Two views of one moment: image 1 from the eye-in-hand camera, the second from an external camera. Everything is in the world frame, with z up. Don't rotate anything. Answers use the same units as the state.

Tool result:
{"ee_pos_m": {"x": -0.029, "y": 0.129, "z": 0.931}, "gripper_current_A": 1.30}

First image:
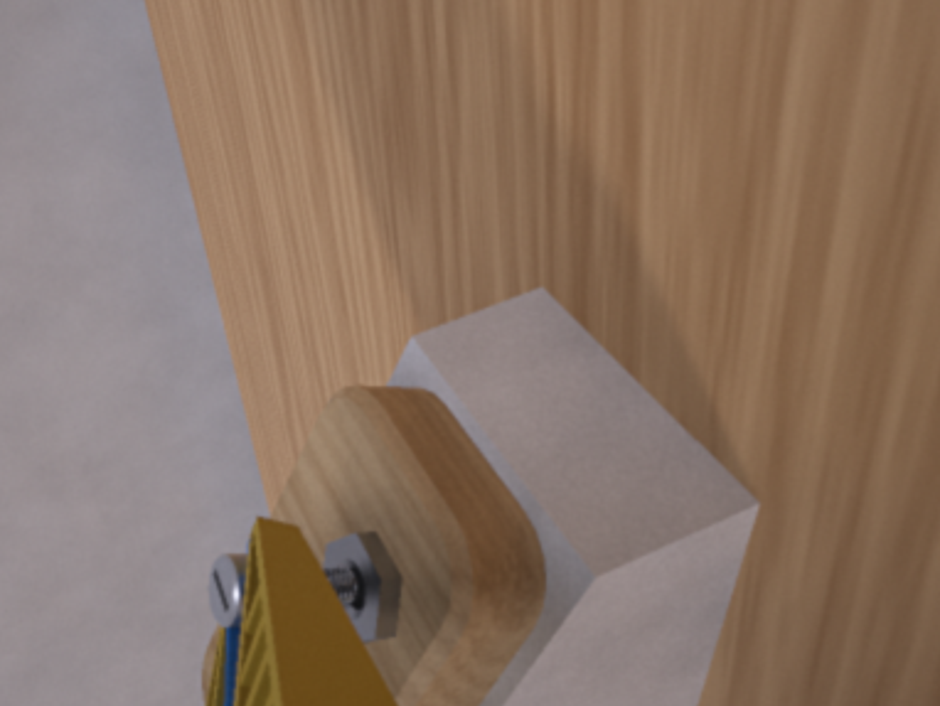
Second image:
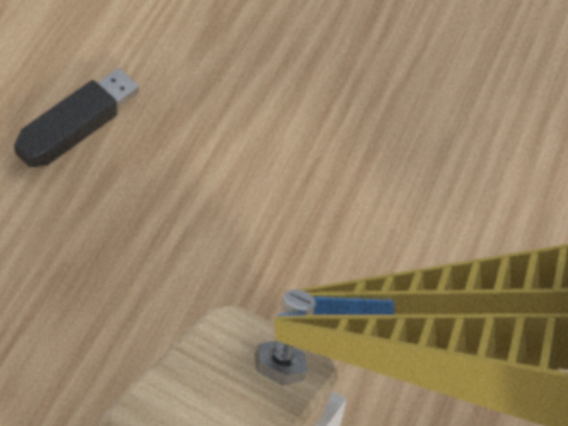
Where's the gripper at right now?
{"x": -0.029, "y": 0.129, "z": 0.931}
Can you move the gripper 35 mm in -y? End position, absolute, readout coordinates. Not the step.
{"x": -0.029, "y": 0.094, "z": 0.931}
